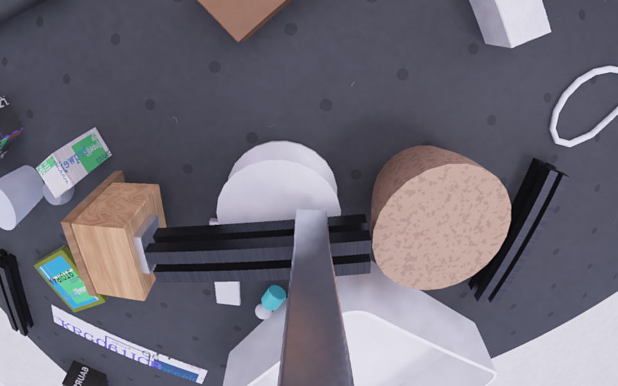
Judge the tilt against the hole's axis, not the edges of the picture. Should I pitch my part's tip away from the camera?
No.
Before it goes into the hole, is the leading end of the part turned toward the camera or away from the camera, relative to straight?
away
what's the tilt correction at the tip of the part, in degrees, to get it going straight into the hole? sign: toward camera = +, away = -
+5°
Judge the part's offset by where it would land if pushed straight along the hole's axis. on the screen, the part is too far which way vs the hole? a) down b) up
a
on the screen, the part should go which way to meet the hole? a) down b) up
b
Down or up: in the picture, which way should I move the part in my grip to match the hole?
up
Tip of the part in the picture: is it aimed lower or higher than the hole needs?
lower
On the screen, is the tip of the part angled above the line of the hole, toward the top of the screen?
No
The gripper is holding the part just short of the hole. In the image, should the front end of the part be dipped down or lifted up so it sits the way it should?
up
